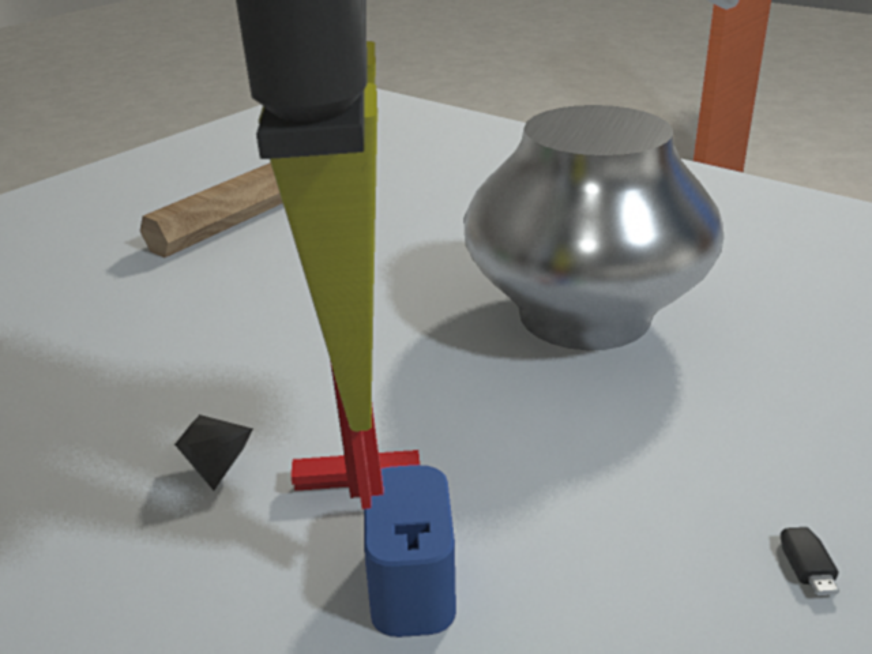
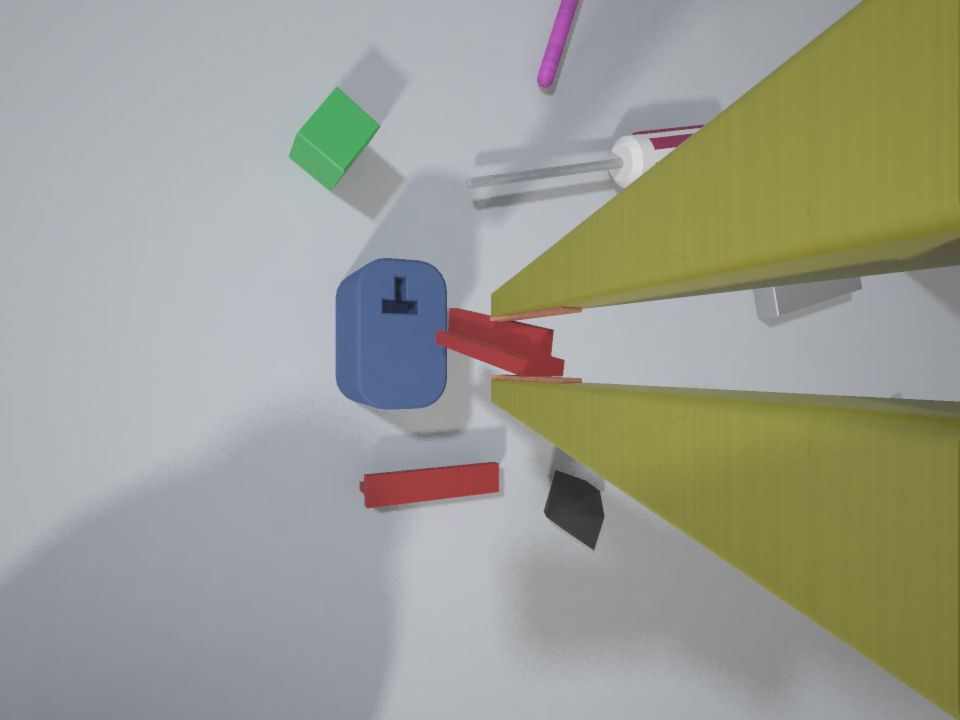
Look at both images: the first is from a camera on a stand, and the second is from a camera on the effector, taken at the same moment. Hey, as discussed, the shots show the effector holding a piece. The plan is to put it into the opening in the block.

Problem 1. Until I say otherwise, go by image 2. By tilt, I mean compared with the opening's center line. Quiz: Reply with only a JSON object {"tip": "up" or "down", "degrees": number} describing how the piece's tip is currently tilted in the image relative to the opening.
{"tip": "up", "degrees": 11}
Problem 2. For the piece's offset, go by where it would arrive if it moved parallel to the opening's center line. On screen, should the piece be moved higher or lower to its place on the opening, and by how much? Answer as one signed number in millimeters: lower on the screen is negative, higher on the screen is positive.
+13.0 mm
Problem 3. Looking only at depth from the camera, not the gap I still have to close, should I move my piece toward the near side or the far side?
Toward the near side.
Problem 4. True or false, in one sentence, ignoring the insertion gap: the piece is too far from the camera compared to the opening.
True, it is too far from the camera.
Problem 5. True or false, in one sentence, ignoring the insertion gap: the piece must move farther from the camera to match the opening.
False, it must not move farther from the camera.
